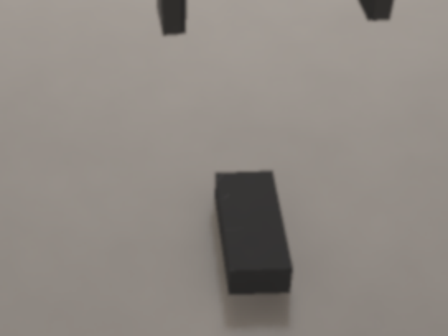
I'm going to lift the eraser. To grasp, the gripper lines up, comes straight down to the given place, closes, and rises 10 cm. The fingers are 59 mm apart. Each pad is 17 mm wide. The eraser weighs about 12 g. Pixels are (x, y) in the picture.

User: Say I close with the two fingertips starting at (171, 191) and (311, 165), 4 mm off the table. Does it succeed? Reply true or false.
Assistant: false
